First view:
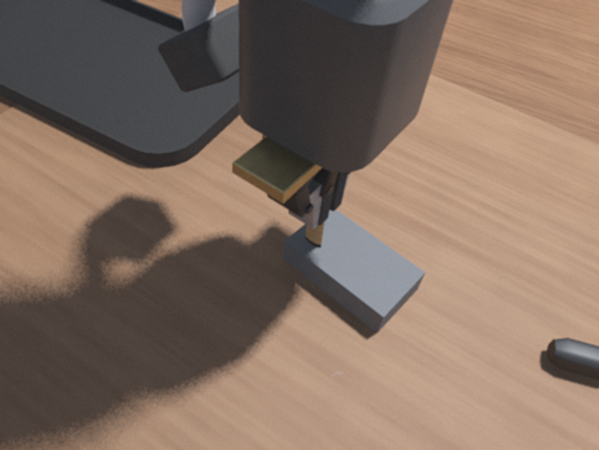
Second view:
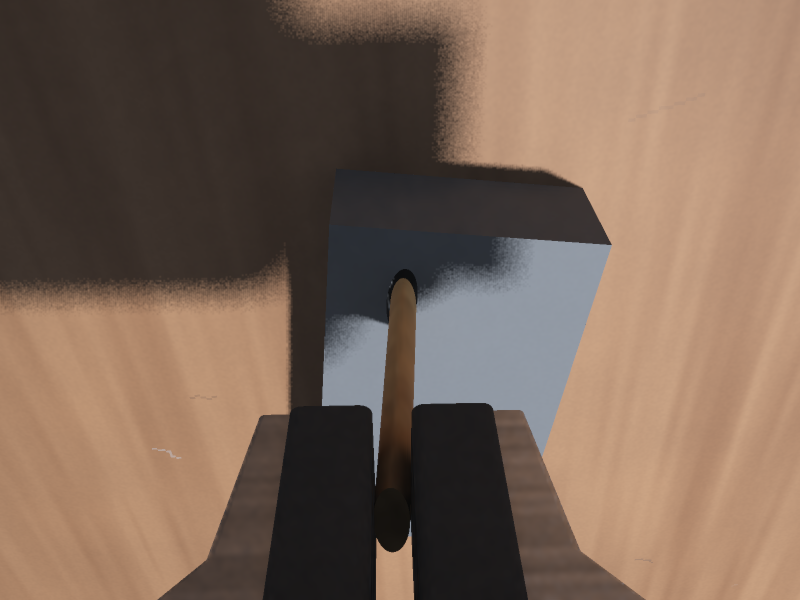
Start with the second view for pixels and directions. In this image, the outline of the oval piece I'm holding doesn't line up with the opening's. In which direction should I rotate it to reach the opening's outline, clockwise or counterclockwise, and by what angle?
Clockwise, 6°.

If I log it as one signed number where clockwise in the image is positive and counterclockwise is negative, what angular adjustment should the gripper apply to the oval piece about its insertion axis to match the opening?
6°

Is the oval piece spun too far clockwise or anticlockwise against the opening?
anticlockwise

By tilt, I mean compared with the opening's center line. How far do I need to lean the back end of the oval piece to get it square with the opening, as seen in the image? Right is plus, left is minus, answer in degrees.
3°

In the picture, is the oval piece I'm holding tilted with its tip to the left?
No

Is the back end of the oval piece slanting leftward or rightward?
It slants leftward.
